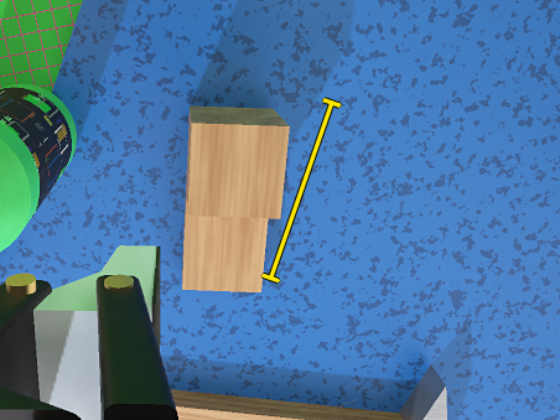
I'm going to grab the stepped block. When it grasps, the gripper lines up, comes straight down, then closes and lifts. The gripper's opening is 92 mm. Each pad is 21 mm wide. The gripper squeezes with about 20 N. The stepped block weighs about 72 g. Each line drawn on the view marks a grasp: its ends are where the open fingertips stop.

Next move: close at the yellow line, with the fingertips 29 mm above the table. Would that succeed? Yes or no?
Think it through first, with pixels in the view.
Open fingertips: [270, 278] and [331, 102]
Way in: clear.
The fingers overlap it by 17 mm from their tips.
They only catch its edge, so the first finger pushes it aside.
Answer: No
